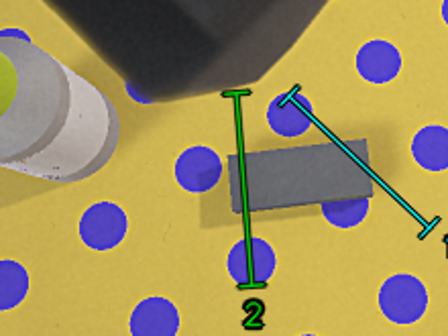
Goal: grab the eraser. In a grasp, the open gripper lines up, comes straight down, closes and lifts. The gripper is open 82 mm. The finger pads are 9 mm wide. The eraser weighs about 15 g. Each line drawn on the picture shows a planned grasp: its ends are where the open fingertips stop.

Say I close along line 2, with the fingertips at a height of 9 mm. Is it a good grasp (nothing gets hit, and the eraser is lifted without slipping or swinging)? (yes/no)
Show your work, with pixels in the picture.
Open fingertips: [236, 93] and [251, 285]
Way in: clear.
The fingers overlap it by 4 mm from their tips.
Width at the pads: 23 mm
Once gripped, the pads press on it head-on.
Weight: about 15 g
Center of mass: [301, 176], 24 mm horizontally from the middle of where it's gripped
The pads can hold that.
Answer: yes
